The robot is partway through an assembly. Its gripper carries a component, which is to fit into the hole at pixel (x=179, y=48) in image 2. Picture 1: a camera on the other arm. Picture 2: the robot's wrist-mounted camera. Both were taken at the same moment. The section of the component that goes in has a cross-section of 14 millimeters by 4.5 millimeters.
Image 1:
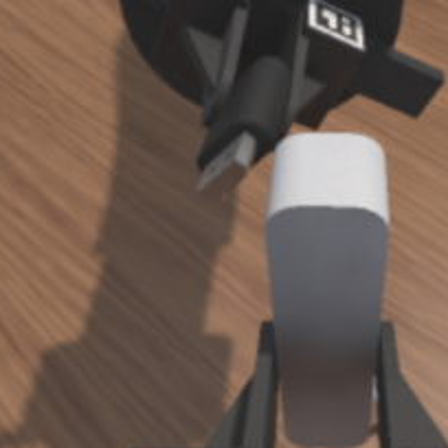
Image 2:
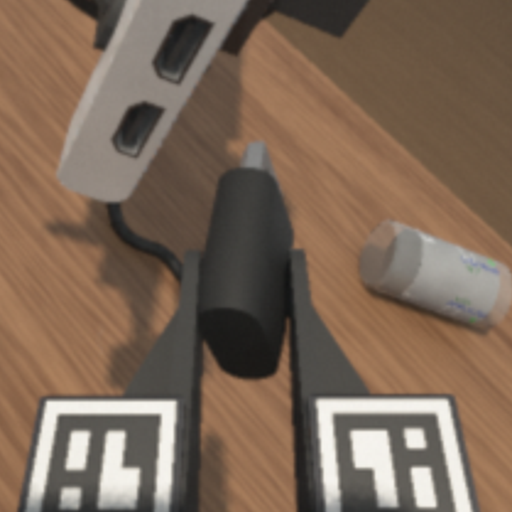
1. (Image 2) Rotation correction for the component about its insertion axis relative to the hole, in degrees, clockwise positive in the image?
+42
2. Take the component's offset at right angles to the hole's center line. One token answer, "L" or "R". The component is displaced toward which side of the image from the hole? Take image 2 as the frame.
R
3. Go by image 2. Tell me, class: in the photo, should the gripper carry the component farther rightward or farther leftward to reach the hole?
It should carry it farther leftward.
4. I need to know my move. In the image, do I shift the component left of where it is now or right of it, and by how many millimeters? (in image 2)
Left of it, 16.4 mm
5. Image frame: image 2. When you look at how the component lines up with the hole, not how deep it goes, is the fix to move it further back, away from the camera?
No
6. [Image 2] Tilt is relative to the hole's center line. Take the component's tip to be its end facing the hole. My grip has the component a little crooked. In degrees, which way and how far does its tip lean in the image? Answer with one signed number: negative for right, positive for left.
-6°
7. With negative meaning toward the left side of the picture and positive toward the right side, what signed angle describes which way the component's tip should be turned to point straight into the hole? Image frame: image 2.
-6°
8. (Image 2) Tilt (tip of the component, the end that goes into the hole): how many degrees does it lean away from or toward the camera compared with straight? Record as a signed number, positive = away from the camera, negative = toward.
2°
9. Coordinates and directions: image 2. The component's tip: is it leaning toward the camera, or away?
away
